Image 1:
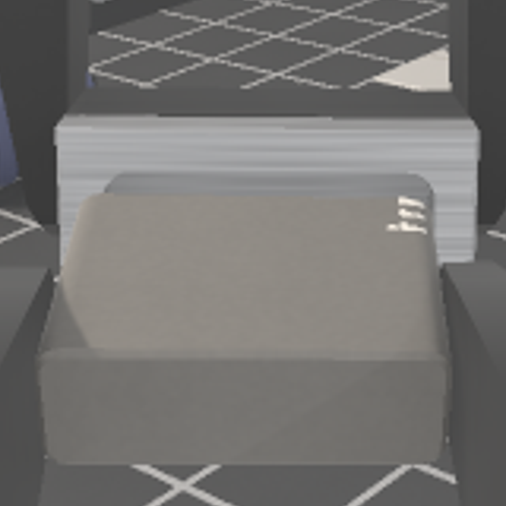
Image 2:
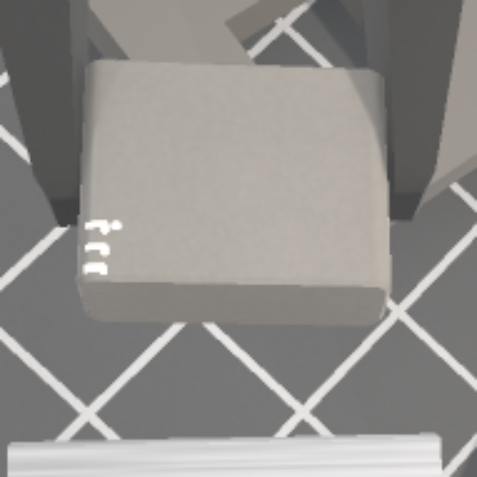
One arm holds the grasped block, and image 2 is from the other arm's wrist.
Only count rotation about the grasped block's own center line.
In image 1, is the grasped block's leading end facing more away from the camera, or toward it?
away
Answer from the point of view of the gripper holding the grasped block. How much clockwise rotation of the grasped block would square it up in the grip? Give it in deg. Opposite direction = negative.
0
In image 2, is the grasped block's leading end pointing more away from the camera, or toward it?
toward
